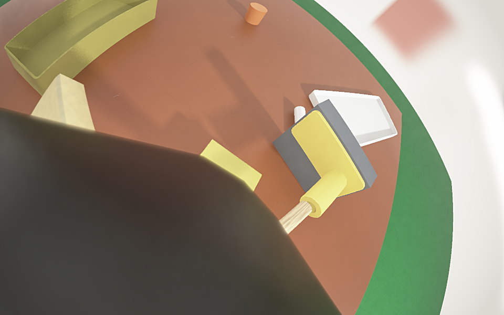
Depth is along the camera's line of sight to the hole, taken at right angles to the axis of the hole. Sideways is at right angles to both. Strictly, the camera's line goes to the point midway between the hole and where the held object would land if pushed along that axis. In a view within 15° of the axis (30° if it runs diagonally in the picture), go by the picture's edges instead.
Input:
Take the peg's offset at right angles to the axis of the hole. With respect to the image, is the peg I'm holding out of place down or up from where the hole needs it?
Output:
up
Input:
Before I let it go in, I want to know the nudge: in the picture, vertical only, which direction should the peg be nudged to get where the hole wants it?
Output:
Down
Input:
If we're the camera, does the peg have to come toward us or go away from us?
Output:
away from us
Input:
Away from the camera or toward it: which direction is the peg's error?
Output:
Toward the camera.
